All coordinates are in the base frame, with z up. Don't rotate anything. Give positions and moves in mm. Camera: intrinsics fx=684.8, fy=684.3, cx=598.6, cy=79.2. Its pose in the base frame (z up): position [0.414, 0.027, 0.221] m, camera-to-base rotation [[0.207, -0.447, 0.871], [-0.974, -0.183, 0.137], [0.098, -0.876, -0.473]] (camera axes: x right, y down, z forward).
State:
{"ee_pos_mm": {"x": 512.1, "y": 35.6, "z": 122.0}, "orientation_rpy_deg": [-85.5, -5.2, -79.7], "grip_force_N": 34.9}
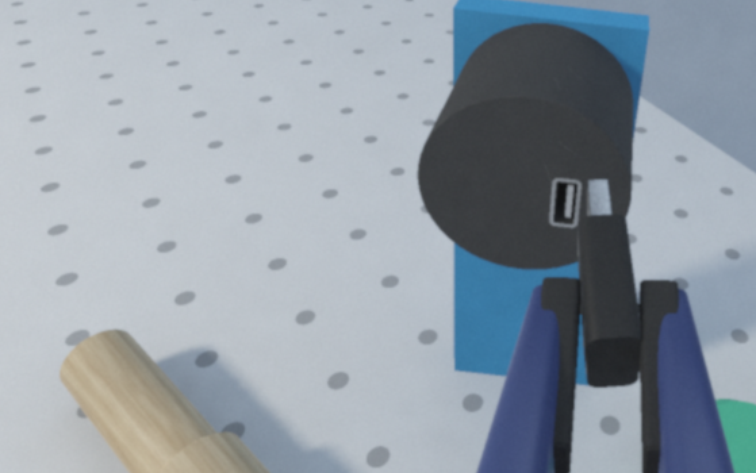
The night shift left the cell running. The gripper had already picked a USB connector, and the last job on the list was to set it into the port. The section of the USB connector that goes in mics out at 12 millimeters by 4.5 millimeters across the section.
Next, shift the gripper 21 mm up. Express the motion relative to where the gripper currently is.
{"x": 0.0, "y": 0.0, "z": 21.0}

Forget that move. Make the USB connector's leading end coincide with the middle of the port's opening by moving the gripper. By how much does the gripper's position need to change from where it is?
{"x": 6.2, "y": 8.4, "z": -8.6}
